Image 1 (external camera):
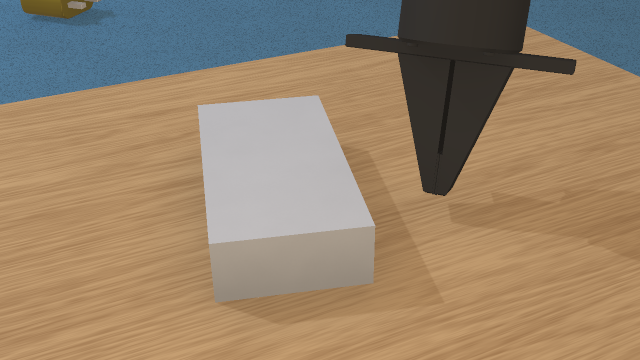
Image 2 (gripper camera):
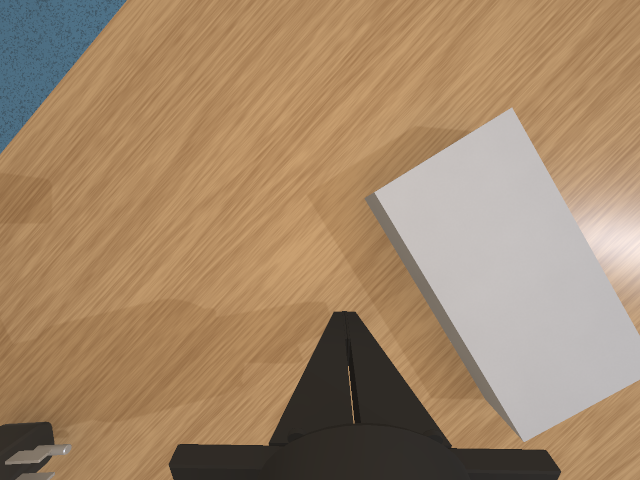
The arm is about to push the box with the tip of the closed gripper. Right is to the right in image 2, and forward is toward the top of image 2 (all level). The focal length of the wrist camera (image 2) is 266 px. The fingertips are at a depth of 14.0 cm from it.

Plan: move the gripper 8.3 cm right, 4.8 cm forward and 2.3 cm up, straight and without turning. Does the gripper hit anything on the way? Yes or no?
Yes
